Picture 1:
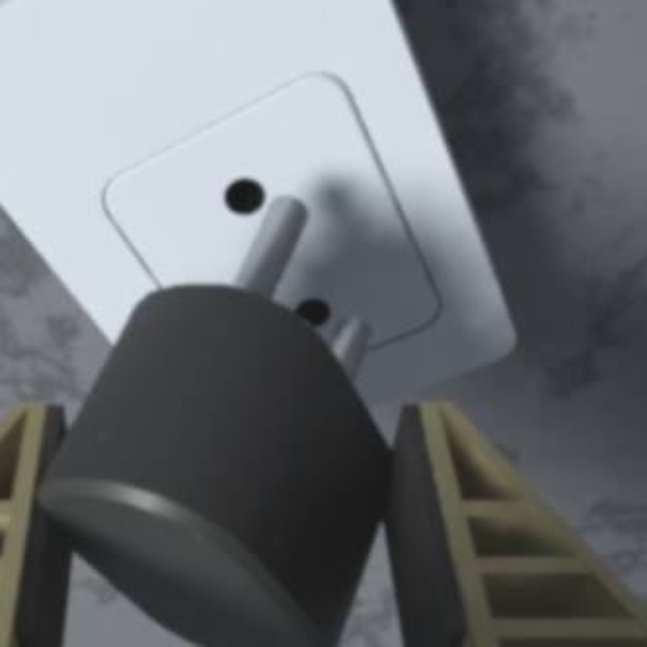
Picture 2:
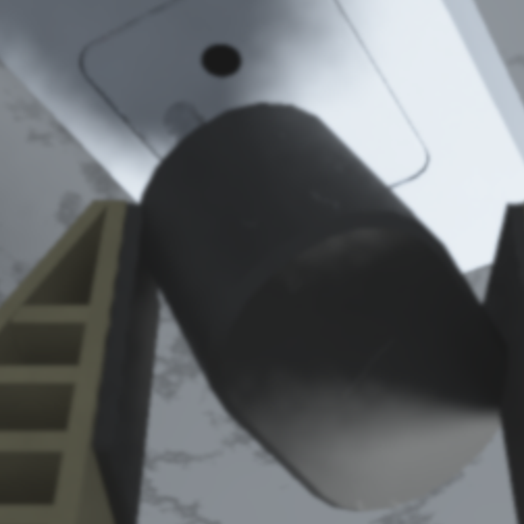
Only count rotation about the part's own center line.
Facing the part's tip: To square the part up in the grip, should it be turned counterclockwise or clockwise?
counterclockwise
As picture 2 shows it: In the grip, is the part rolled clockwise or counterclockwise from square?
counterclockwise
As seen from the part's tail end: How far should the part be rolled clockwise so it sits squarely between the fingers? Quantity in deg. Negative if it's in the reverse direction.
31.5
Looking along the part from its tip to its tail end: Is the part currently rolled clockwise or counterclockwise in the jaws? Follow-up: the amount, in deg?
31.5° clockwise
